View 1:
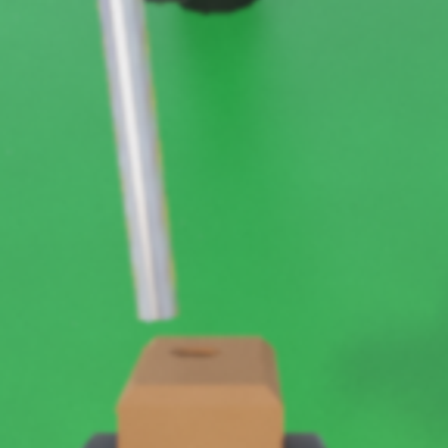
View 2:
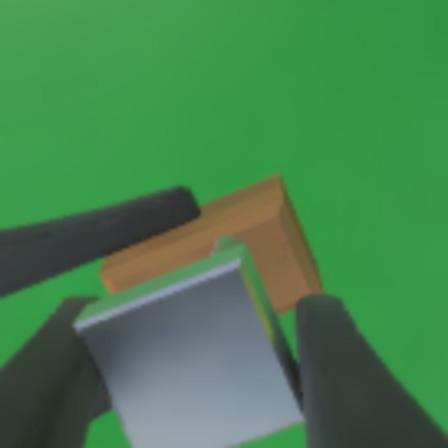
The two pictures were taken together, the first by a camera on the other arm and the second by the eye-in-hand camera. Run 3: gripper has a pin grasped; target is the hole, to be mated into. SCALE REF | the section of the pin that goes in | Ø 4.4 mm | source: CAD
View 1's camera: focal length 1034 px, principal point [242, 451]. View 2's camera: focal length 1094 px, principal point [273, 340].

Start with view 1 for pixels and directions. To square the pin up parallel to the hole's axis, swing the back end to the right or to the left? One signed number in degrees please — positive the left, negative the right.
-6

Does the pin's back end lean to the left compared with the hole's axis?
Yes

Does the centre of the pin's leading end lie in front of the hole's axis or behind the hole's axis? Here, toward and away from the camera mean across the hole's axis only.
Behind

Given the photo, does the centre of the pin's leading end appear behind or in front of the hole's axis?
Behind

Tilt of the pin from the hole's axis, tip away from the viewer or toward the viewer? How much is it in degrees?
Away, 1°
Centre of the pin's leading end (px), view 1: [159, 315]
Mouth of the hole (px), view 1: [195, 352]
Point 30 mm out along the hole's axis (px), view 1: [191, 50]
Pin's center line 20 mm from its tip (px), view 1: [135, 119]
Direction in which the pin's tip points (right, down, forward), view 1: [0.10, 0.94, 0.31]
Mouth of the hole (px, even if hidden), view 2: [233, 272]
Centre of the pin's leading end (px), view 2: [230, 251]
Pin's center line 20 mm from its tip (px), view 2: [218, 291]
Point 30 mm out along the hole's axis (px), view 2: [231, 359]
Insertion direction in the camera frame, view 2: [-0.03, -0.38, 0.93]
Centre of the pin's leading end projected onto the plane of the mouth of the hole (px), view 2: [230, 243]
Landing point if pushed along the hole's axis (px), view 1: [159, 349]

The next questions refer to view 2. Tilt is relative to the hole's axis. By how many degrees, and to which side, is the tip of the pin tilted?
4° to the right

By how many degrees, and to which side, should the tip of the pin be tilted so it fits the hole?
4° to the left
